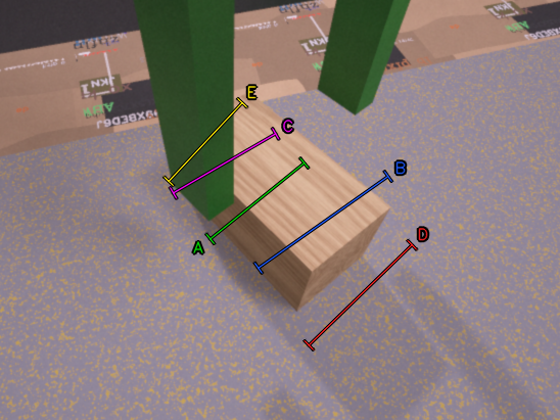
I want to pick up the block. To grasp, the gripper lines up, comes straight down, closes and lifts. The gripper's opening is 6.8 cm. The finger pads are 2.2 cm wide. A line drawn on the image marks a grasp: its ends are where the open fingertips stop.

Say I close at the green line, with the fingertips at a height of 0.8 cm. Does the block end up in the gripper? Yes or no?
Yes
